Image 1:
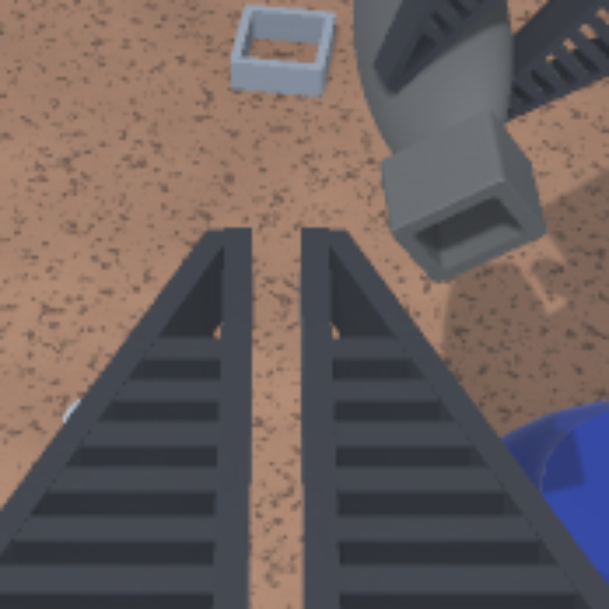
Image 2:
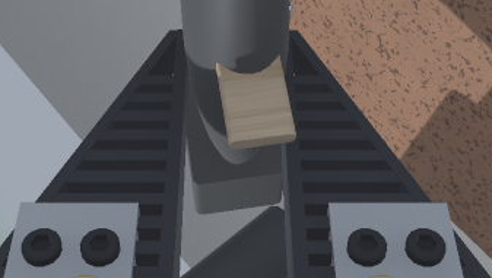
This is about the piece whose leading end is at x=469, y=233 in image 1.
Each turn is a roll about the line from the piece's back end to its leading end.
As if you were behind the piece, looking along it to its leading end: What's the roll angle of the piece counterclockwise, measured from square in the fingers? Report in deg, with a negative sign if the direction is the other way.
8.7
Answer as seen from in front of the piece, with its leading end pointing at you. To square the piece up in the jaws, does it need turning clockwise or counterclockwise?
Counterclockwise
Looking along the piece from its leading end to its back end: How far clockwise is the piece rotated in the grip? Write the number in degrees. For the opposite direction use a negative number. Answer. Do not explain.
8.7
